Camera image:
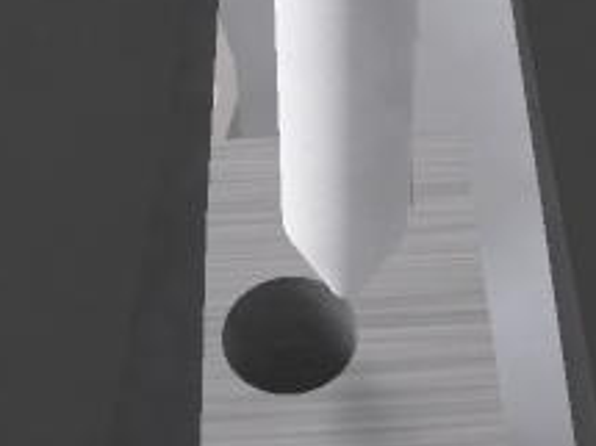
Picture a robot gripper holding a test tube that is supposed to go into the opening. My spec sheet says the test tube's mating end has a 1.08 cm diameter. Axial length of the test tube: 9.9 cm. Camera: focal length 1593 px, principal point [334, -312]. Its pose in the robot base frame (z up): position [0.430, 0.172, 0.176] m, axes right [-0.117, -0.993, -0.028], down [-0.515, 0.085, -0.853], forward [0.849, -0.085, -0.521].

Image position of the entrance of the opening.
[289, 333]
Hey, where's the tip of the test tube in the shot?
[346, 285]
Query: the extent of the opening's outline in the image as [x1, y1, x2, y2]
[222, 276, 358, 394]
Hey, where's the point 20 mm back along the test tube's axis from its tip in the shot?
[346, 129]
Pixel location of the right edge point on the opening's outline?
[358, 329]
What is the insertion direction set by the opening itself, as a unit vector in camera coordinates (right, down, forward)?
[0.03, 0.85, 0.52]
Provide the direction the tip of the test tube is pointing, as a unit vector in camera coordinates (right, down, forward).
[0.00, 0.84, 0.55]
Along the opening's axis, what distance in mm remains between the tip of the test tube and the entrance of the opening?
6.9 mm
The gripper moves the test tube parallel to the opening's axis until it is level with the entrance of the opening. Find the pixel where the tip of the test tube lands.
[348, 335]
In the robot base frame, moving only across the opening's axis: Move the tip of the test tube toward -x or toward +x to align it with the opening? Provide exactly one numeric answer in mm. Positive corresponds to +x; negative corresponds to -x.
0.9
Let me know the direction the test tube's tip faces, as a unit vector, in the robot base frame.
[0.04, 0.02, -1.00]
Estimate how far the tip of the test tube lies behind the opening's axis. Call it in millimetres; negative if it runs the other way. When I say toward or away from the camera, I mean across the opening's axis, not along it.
-0.6
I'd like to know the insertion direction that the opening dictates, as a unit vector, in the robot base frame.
[0.00, 0.00, -1.00]
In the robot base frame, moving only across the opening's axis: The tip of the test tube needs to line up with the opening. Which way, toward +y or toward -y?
+y
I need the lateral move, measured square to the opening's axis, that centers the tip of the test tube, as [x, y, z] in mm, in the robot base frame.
[0.9, 5.2, 0.0]
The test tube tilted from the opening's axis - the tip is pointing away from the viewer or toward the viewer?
away
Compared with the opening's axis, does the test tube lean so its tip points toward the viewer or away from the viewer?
away
